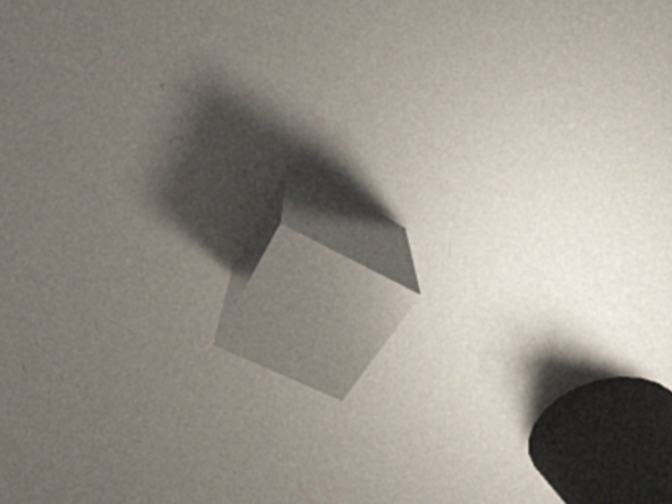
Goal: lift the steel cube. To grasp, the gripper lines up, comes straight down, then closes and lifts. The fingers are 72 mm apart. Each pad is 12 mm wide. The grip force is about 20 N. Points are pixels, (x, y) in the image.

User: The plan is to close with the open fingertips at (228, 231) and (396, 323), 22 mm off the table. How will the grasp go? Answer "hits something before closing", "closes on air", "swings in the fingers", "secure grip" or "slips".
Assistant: secure grip
